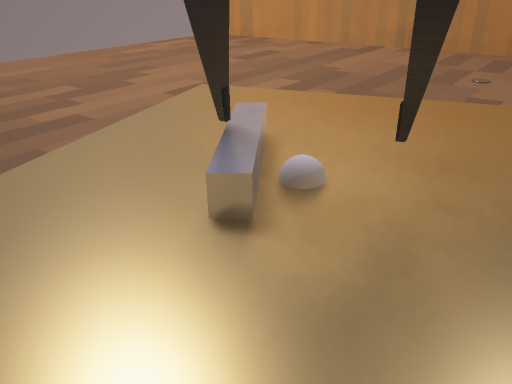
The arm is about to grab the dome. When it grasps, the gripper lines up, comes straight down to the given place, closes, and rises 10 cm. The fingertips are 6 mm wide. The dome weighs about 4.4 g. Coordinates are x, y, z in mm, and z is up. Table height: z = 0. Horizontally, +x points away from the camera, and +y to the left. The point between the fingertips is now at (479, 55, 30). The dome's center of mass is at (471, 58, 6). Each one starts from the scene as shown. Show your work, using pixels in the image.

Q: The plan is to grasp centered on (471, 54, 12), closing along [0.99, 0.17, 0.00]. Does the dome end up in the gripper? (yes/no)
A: Open fingertips: (288, 133) and (338, 199)
Their height above the table: 12 mm
Way in: clear.
The fingers overlap it by 3 mm from their tips.
They meet a corner or a slope.
That's too steep for friction to hold.
Answer: no

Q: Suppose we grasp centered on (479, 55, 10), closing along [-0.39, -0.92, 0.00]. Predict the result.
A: Open fingertips: (230, 148) and (391, 171)
Their height above the table: 10 mm
Way in: a finger hits the steel bar at (225, 127).
Answer: A finger hits the steel bar on the way in.

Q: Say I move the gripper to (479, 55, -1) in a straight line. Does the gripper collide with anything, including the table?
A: Path of the gripper's tip: (306, 129) to (304, 175)
Height above the table: 30 mm to -1 mm
After 4 mm, a finger hits the steel bar at (225, 127).
Answer: Yes
